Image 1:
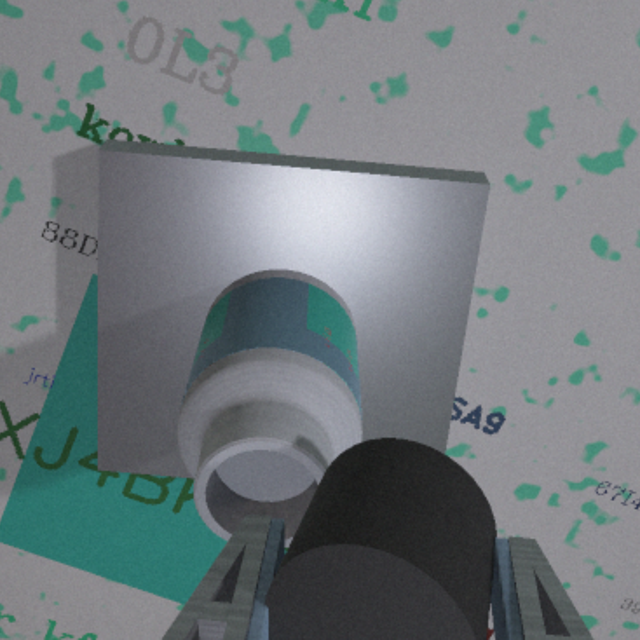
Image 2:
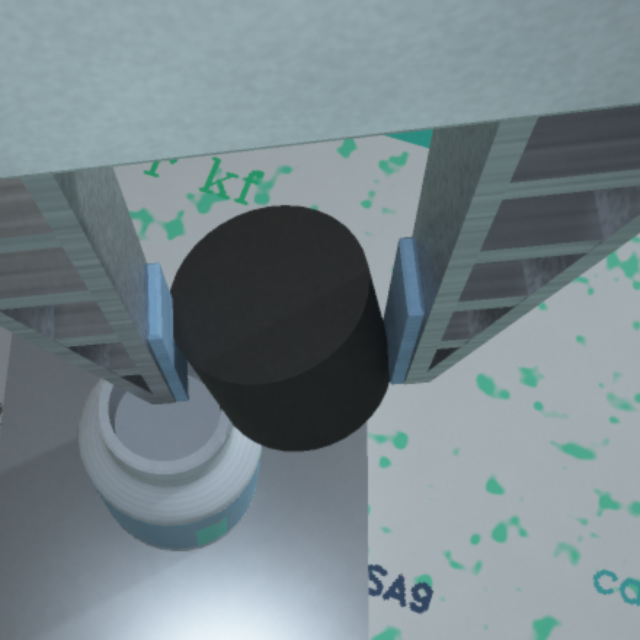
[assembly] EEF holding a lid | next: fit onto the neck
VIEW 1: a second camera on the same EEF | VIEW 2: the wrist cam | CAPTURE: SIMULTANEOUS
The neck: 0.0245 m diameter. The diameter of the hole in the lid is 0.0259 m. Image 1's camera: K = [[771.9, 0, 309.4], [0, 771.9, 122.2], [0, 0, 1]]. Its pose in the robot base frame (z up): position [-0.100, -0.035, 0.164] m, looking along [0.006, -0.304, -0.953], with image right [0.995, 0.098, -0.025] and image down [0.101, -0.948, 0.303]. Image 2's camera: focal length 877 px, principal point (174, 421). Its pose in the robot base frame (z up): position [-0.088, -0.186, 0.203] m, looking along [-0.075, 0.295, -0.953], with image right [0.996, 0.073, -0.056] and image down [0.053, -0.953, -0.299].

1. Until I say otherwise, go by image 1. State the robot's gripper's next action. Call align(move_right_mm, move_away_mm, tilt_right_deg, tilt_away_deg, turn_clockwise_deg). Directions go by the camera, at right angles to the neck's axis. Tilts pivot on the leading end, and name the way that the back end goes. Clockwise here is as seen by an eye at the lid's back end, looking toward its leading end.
align(-23.8, 2.6, 16, 8, 0)
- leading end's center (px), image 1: (404, 521)
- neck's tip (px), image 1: (262, 497)
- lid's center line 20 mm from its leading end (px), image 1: (377, 614)
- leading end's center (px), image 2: (302, 370)
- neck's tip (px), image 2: (164, 406)
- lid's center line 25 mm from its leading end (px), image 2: (265, 293)
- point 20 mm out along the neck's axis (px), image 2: (156, 365)
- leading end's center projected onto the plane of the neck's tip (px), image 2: (298, 385)
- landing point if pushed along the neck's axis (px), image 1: (400, 486)
